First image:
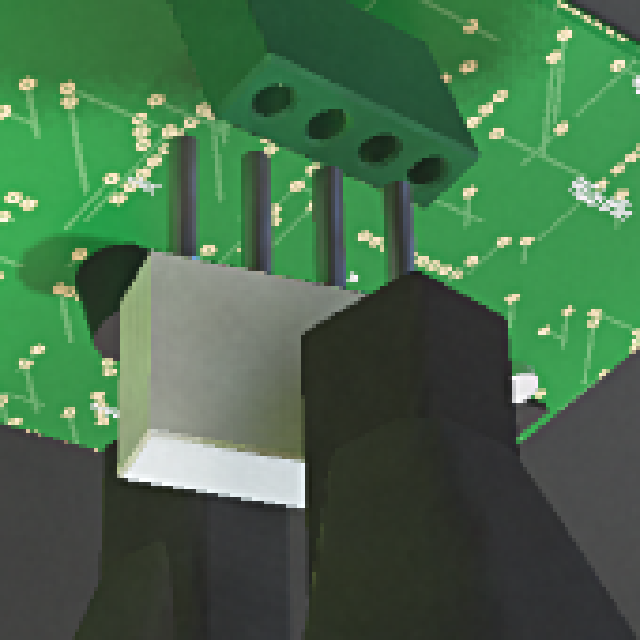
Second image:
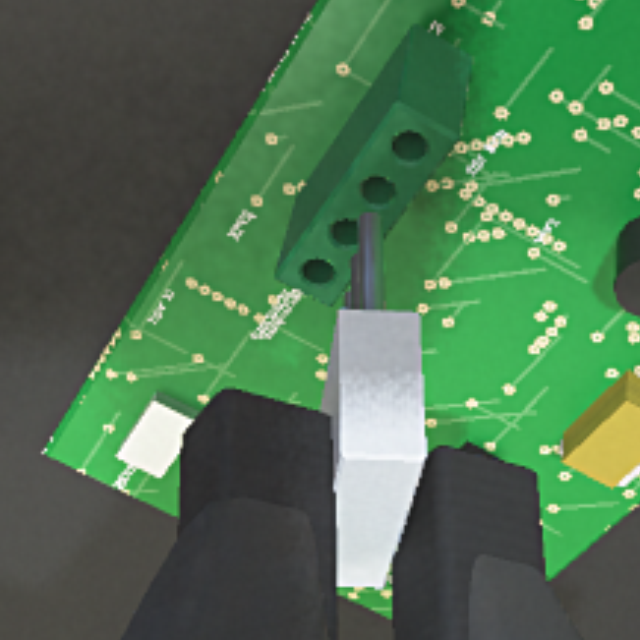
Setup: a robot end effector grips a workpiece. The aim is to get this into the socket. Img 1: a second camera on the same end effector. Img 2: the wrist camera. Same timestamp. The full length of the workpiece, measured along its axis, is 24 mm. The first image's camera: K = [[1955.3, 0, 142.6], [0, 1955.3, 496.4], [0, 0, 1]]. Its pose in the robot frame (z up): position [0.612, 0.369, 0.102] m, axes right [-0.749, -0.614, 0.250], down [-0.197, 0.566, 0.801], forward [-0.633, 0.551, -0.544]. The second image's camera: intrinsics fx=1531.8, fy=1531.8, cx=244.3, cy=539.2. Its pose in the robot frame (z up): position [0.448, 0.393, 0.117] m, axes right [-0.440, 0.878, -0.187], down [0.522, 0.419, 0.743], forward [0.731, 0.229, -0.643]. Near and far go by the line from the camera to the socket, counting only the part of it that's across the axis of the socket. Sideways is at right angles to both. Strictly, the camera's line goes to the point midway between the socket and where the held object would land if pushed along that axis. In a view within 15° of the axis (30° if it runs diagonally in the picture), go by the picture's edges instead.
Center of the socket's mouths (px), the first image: (353, 139)
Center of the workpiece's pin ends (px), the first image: (291, 167)
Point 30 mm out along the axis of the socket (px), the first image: (509, 495)
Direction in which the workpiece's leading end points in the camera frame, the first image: [0.01, -0.89, 0.46]
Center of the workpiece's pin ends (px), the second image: (358, 278)
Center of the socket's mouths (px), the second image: (361, 214)
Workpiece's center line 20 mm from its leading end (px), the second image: (363, 484)
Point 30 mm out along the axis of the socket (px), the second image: (302, 473)
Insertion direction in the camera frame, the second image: [0.19, -0.74, 0.64]
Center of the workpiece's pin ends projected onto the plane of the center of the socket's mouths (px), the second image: (361, 263)
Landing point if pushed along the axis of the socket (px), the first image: (282, 145)
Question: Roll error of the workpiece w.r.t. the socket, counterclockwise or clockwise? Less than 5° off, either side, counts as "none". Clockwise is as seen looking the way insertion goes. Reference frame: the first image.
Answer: Counterclockwise
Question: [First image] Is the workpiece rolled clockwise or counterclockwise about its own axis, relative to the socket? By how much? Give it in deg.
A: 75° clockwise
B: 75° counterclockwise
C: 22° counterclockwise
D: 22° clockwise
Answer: C
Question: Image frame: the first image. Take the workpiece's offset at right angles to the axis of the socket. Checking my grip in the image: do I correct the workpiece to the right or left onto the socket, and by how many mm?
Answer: Right, 4.5 mm
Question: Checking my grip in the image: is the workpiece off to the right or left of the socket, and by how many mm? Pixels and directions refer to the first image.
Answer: Left, 4.5 mm
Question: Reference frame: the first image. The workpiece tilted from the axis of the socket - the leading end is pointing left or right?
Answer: Right
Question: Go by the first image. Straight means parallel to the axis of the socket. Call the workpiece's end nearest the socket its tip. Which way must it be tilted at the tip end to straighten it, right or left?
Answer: left
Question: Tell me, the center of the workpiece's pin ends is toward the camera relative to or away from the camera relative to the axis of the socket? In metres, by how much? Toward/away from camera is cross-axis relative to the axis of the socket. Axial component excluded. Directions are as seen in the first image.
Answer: Toward, 0.0025 m
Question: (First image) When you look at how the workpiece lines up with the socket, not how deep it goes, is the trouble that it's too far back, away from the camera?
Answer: No
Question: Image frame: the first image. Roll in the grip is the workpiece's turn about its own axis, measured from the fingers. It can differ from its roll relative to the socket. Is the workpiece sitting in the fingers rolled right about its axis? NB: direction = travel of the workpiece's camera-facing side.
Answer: No
